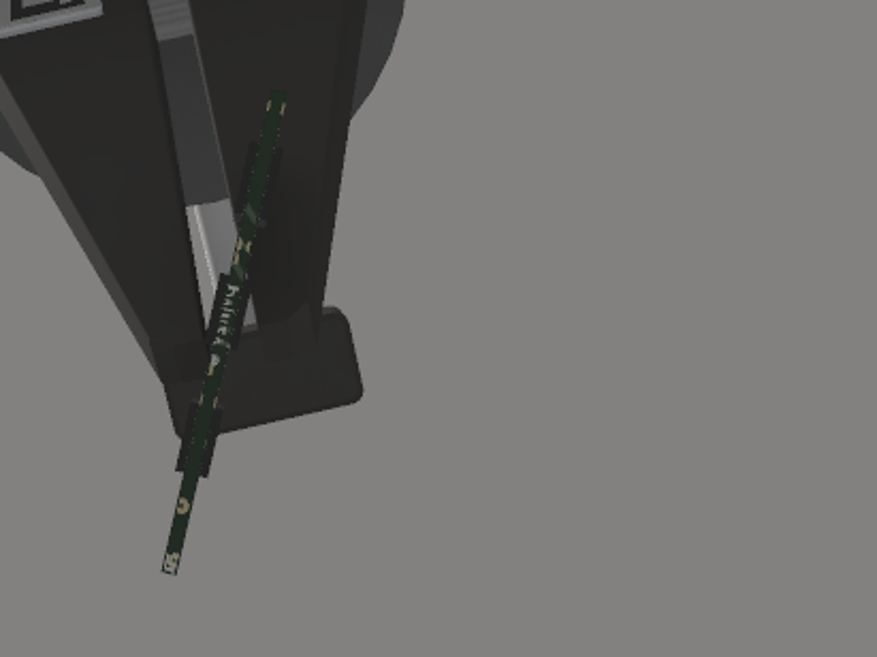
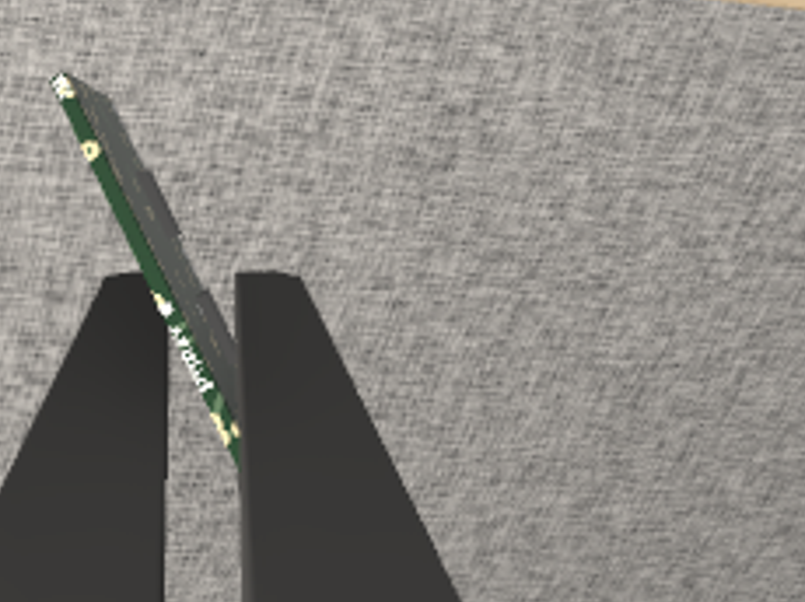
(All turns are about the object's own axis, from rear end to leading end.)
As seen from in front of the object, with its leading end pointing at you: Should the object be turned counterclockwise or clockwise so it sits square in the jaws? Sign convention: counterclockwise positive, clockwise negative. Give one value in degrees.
26
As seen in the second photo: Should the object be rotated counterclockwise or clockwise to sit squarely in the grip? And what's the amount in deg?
Clockwise, 26 deg
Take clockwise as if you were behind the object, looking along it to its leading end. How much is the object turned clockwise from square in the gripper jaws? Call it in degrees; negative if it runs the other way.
-26
